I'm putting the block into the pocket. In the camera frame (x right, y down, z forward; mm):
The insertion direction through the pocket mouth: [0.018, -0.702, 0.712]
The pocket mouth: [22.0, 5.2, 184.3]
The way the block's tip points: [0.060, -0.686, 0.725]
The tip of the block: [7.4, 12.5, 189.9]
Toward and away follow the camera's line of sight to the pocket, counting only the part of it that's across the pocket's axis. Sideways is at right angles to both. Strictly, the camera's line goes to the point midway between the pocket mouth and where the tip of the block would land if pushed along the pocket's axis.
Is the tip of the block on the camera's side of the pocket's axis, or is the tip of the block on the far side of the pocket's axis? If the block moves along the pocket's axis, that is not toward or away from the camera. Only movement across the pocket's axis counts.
far side

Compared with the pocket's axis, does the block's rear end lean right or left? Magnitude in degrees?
2 deg left

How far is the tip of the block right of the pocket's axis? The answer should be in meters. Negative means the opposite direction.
-0.015

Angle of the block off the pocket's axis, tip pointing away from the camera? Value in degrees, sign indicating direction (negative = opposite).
1
